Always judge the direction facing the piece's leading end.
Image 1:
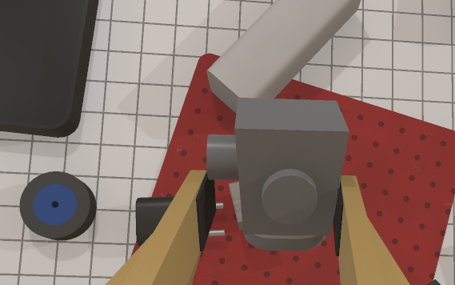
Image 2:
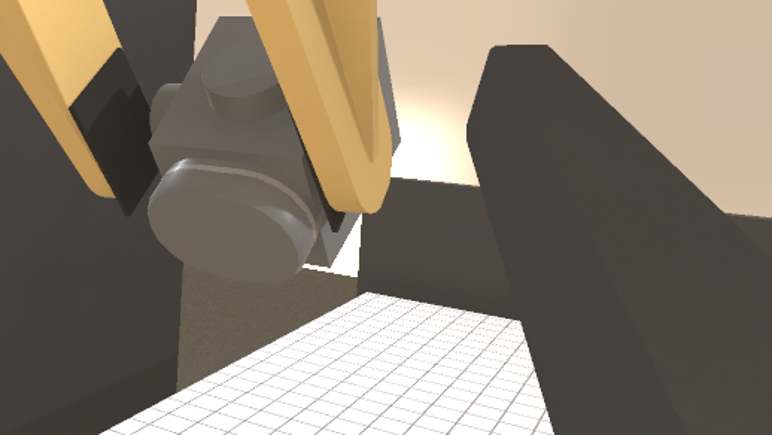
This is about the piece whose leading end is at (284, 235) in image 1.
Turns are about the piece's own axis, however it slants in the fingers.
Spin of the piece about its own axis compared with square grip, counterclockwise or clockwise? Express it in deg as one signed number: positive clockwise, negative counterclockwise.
4

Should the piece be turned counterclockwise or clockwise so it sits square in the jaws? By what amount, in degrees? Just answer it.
counterclockwise, 4°
